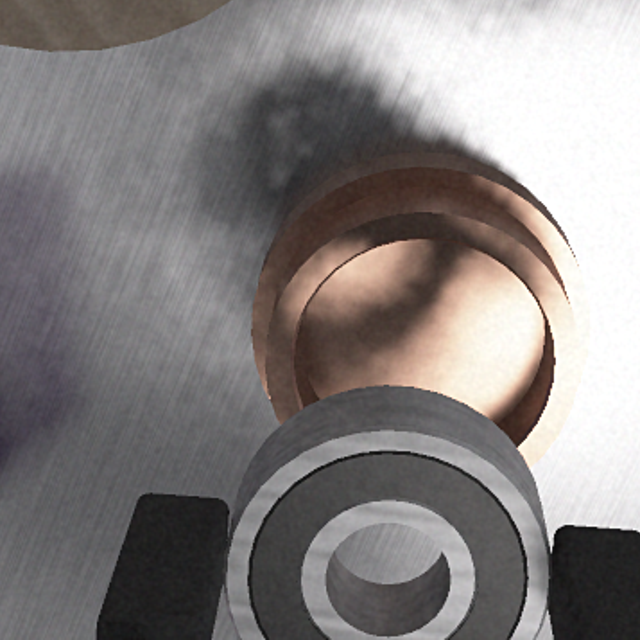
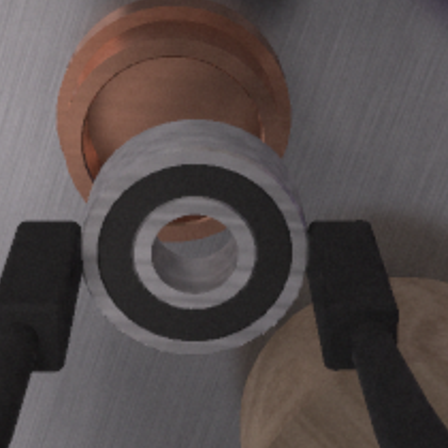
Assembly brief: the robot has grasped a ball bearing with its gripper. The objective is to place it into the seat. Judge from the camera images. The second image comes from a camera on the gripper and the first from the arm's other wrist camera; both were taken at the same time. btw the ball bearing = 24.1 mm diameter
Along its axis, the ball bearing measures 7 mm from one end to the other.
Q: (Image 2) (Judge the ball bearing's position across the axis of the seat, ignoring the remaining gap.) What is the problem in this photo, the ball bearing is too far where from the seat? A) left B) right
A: B

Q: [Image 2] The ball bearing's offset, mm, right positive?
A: 2.9 mm

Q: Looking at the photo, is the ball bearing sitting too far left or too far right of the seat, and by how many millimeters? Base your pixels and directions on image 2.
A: Too far right, 2.9 mm

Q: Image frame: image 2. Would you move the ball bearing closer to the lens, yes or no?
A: No

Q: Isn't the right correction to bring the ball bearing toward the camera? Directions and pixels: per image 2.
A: No
